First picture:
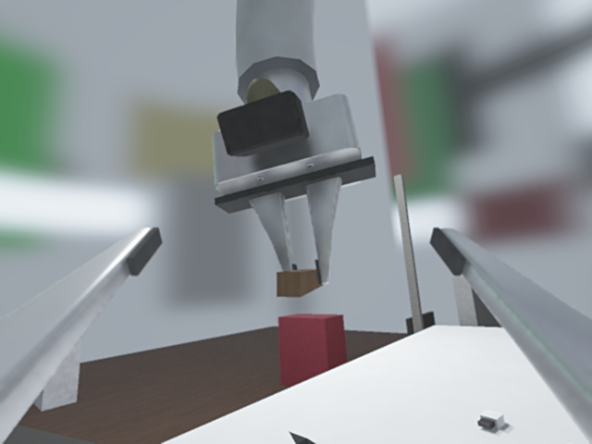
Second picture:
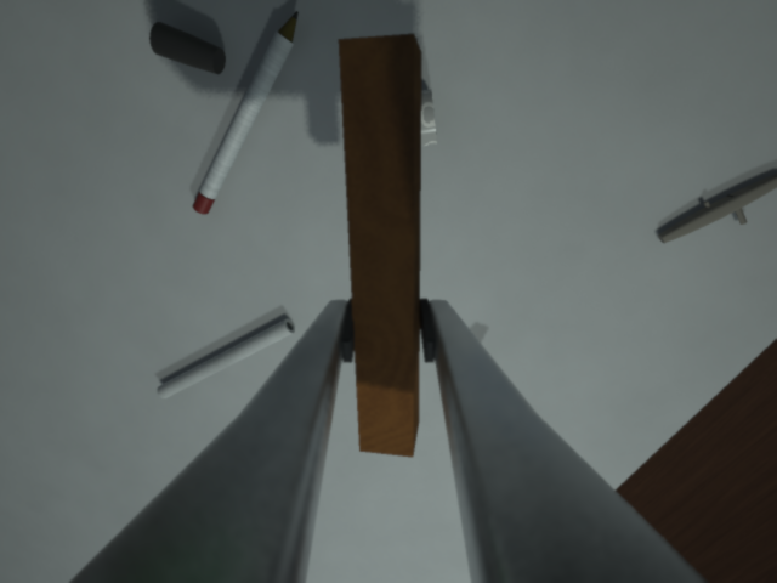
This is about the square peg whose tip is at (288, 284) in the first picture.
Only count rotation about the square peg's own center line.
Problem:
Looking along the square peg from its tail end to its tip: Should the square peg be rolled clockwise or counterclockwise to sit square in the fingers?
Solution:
clockwise

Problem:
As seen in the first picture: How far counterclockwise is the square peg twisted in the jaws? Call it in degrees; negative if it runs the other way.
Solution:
-10

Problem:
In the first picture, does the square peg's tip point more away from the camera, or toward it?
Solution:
toward

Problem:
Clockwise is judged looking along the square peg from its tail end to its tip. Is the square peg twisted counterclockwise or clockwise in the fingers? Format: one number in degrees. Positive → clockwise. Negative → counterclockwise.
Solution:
-10
